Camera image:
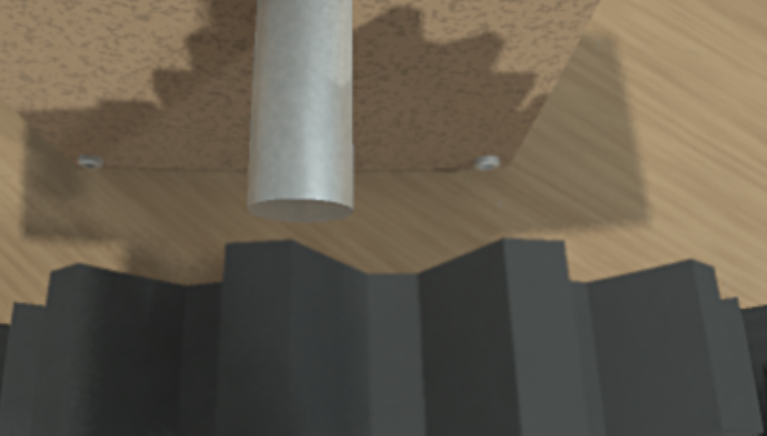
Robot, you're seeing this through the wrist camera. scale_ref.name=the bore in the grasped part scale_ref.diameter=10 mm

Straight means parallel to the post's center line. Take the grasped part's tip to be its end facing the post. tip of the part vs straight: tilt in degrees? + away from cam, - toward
+9°

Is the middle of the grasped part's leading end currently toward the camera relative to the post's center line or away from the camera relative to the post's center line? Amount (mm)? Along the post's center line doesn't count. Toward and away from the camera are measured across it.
toward, 6 mm

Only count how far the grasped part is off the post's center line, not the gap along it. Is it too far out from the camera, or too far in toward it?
Too far in toward the camera, 6 mm.
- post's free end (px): [300, 211]
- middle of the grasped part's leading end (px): [377, 358]

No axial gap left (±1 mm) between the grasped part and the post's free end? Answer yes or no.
no
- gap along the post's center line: 14 mm
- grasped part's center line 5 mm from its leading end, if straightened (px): [379, 418]
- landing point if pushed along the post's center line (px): [373, 194]
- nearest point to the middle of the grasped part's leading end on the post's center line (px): [300, 361]
